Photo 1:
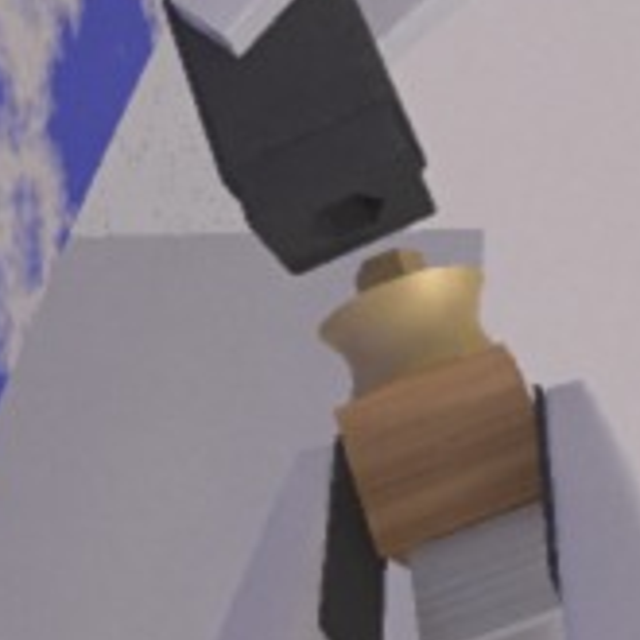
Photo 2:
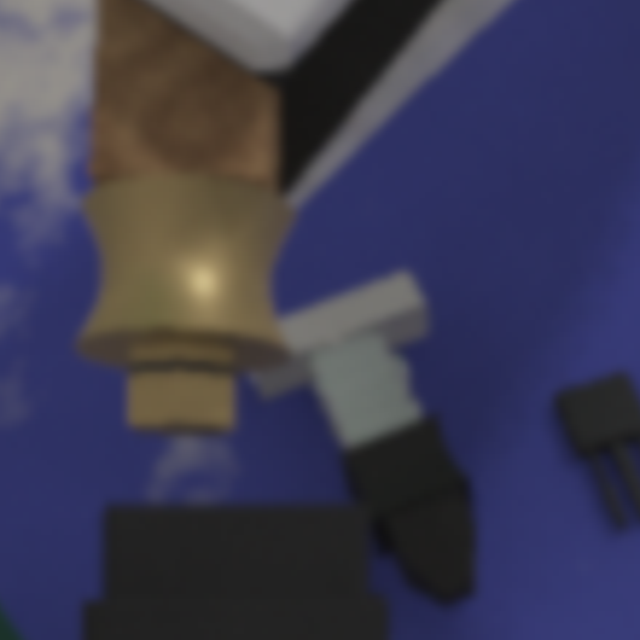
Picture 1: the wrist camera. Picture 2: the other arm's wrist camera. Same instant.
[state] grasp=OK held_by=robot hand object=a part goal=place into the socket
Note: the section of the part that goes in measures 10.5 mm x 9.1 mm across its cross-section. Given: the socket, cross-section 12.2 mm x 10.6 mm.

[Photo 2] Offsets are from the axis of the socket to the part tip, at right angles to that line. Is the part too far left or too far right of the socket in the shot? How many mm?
Left, 5.8 mm
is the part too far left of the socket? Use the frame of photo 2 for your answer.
yes
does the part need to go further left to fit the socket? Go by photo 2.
no
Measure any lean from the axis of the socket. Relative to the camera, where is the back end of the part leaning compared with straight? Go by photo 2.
Away from the camera
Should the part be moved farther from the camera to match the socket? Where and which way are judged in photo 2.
Yes
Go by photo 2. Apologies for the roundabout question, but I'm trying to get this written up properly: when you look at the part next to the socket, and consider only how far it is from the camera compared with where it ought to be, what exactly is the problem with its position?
It's too close to the camera
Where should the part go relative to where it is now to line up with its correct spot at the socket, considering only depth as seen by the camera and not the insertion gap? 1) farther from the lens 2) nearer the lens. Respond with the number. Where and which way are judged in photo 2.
1
